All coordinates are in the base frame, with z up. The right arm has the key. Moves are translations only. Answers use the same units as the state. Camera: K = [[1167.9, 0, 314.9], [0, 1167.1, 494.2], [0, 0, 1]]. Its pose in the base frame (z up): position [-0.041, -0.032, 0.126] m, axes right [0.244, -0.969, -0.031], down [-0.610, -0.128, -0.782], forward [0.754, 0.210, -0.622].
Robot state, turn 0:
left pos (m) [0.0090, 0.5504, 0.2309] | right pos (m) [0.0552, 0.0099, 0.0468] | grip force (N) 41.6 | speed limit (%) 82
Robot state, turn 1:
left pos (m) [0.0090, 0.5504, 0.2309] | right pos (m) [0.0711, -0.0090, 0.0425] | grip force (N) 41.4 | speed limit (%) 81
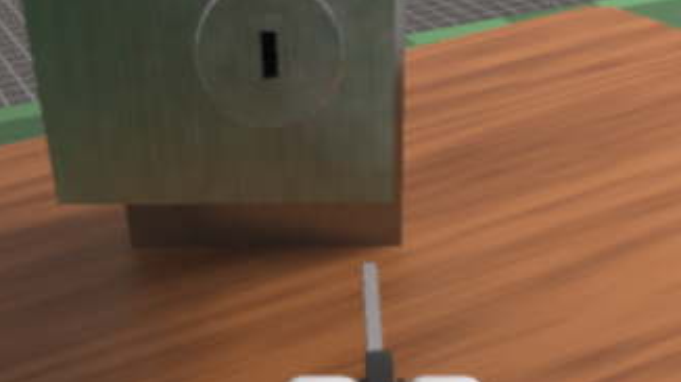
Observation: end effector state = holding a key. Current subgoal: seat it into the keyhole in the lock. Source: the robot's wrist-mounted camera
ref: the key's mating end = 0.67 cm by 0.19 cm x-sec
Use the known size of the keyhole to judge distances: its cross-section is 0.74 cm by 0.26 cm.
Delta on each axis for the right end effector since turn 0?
[0.0159, -0.0189, -0.0043]
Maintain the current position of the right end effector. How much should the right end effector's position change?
[0.0000, 0.0000, 0.0000]
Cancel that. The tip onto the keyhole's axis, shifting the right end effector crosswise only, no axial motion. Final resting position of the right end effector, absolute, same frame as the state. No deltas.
[0.0679, 0.0067, 0.0671]
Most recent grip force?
41.4 N
